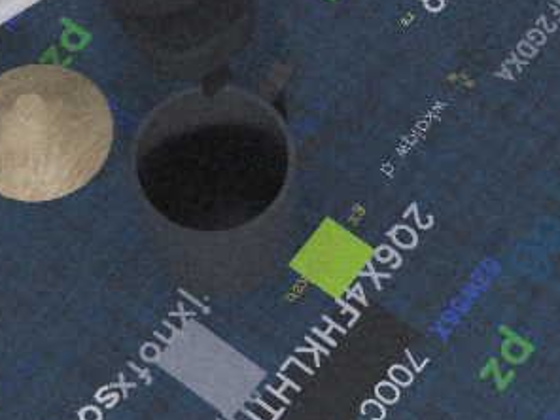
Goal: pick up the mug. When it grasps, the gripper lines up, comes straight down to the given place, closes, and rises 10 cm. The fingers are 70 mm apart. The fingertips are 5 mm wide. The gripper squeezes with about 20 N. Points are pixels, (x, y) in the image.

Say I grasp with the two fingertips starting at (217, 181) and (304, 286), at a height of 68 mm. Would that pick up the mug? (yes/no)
yes
